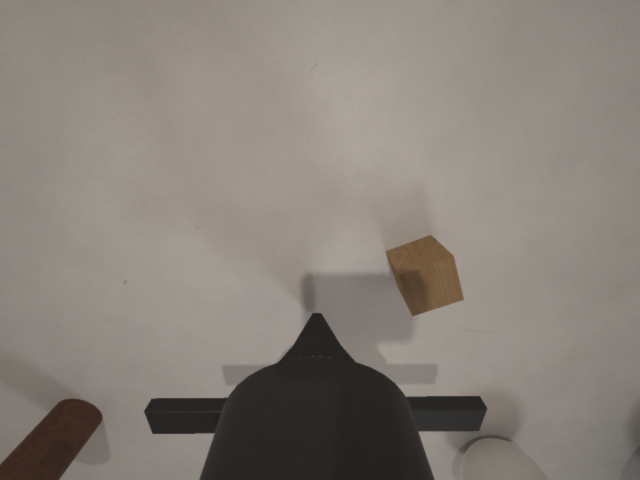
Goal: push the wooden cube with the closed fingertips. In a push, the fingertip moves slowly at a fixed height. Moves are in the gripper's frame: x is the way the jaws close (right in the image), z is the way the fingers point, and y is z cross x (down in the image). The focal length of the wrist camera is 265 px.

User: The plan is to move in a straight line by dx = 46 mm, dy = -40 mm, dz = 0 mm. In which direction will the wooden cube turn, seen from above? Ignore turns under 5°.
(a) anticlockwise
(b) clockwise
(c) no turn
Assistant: b
